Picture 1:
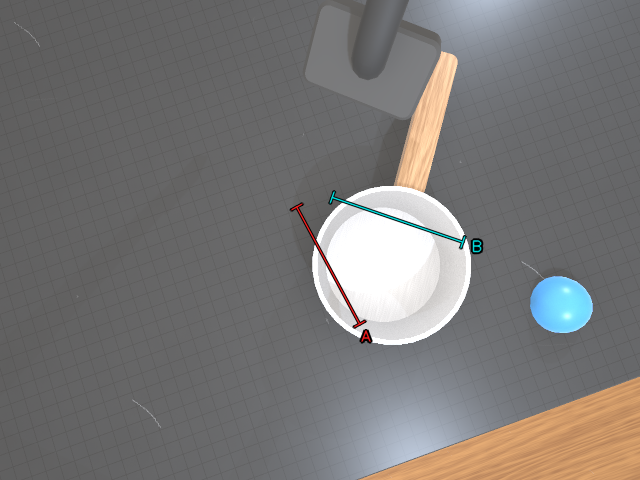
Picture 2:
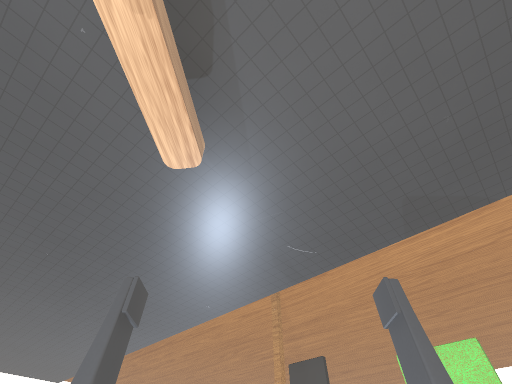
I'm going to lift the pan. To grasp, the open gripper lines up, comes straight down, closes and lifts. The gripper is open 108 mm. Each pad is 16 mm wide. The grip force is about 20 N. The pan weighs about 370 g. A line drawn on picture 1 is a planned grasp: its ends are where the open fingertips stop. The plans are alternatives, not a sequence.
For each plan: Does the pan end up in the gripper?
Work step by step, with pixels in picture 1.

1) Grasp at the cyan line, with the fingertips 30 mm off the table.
Open fingertips: (332, 197) and (462, 242)
Way in: a finger hits the pan at (466, 251).
Answer: No

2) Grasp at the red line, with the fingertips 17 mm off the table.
Open fingertips: (296, 206) and (359, 324)
Way in: a finger hits the pan at (355, 334).
Answer: No
